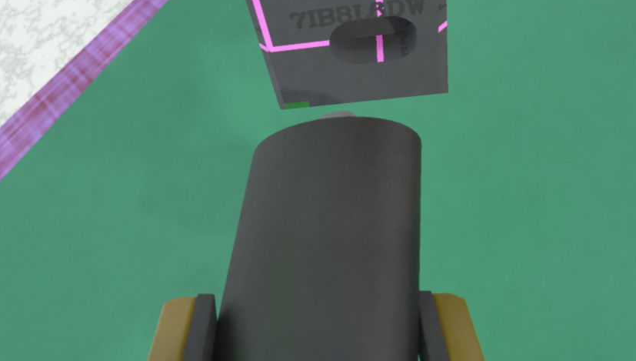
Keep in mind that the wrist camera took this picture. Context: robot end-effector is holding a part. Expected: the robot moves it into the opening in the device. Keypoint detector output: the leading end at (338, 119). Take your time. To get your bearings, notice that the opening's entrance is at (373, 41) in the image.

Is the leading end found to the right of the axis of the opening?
No

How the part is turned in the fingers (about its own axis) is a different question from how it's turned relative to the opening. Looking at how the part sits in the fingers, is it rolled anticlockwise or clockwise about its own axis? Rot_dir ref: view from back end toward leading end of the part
Anticlockwise

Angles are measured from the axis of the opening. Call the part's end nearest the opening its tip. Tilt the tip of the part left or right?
Left

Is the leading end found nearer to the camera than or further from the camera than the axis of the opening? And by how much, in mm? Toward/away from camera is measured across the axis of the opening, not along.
Further, 4.1 mm

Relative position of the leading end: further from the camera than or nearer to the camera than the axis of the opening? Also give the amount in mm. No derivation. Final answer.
Further, 4.1 mm

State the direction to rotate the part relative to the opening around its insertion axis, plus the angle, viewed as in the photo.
clockwise, 11°

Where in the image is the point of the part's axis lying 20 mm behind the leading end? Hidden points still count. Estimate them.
(326, 221)

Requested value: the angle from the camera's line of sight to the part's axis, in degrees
48 deg

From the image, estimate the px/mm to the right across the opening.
5.8

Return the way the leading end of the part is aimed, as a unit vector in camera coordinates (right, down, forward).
[0.11, -0.80, 0.60]

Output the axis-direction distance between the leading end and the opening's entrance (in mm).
14.2 mm

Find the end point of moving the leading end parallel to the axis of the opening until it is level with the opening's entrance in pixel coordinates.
(338, 59)

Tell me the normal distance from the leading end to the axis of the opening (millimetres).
7.3 mm
